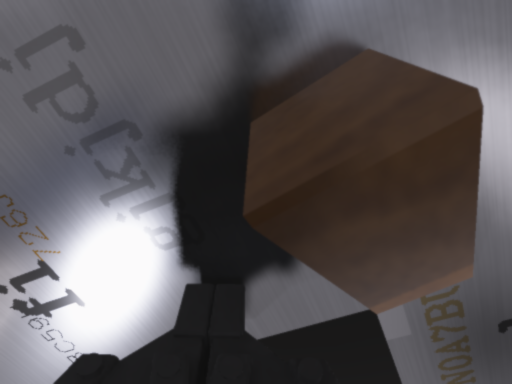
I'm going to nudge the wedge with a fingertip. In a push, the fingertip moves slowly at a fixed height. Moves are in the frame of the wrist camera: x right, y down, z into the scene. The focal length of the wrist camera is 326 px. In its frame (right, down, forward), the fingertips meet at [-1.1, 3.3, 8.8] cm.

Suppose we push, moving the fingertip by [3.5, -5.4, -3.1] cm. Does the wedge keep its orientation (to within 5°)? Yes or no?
No

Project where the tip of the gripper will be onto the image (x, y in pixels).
[395, 69]

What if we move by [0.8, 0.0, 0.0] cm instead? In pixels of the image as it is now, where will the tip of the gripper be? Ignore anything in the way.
[247, 313]

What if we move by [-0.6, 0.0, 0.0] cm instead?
[195, 313]
